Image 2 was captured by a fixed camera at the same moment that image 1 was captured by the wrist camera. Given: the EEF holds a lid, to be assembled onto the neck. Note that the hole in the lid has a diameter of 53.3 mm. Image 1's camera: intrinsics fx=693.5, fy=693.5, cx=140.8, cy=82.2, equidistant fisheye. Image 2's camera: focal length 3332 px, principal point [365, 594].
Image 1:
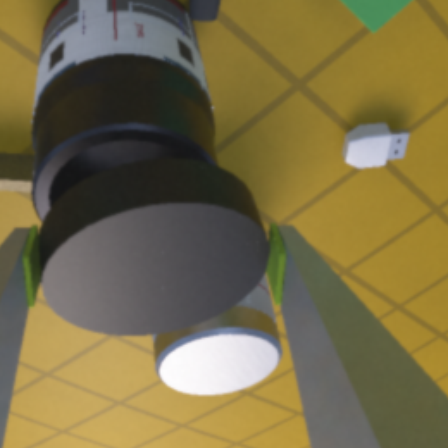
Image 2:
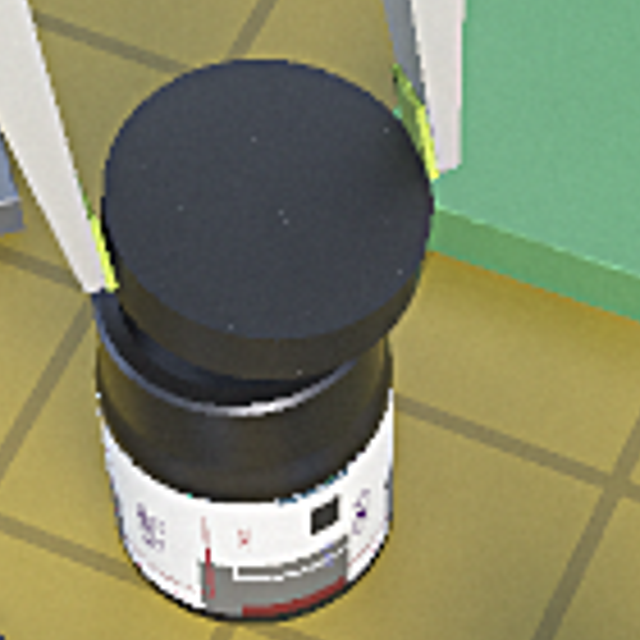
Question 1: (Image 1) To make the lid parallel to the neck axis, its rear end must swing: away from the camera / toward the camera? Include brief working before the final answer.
If it were straight, the lid would be seen about 49° from end-on
It's seen about 53° from end-on
Its rear end leans 53 - 49 = 4° away from the camera, so its leading end points toward the camera
So: toward

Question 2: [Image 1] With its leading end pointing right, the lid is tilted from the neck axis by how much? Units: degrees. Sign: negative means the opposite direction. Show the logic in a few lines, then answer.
Leading end at [149, 234]
10 mm back along its center line: [155, 265]
If it were straight, that would be at [151, 264]
The difference has a component of 3.8 px right
At about 4.04 px/mm, that's 3.8 / 4.04 = 0.9 mm
Its rear end leans asin(0.9 / 10) = 5° that way, so its leading end points left
So: -5
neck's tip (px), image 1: [127, 199]
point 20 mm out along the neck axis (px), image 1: [130, 256]
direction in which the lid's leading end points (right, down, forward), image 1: [-0.15, -0.63, 0.76]
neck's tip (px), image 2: [237, 287]
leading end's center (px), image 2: [262, 239]
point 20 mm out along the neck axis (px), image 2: [232, 223]
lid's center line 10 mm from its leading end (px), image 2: [266, 208]
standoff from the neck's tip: 12.6 mm
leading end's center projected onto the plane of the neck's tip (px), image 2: [265, 279]
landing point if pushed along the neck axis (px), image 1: [146, 199]
